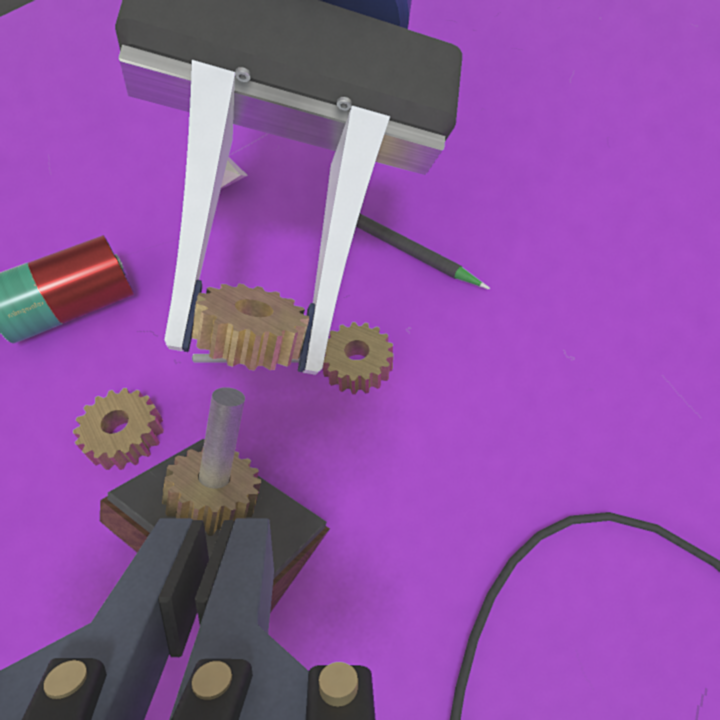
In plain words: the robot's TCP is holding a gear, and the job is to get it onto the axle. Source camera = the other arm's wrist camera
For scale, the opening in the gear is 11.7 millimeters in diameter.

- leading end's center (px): (248, 340)
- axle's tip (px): (228, 396)
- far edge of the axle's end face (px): (230, 387)
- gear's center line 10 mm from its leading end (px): (253, 312)
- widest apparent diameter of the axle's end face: 33 px
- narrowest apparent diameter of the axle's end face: 18 px
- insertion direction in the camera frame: [-0.26, 0.85, 0.46]
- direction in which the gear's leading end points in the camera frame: [-0.26, 0.84, 0.47]
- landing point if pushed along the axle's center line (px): (236, 399)
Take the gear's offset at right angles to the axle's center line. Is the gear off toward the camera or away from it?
toward
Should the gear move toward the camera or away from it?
away
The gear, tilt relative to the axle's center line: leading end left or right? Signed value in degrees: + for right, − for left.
0
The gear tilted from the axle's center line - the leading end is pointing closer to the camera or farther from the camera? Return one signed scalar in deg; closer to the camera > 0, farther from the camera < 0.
-1
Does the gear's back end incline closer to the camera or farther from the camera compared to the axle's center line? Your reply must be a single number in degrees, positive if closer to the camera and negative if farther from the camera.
+1
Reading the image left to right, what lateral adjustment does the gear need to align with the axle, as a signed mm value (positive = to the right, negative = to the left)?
-2.8 mm
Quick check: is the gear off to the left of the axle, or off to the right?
It's off to the right.
